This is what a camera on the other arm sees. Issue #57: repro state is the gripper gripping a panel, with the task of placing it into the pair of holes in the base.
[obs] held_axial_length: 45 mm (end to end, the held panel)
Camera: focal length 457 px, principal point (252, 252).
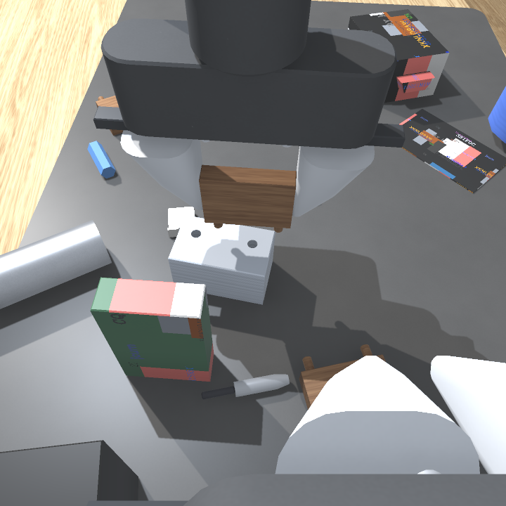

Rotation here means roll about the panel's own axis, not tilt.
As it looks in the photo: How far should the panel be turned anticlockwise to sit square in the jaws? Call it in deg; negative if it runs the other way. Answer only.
0
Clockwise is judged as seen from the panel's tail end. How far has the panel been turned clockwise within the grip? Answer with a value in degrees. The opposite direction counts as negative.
0
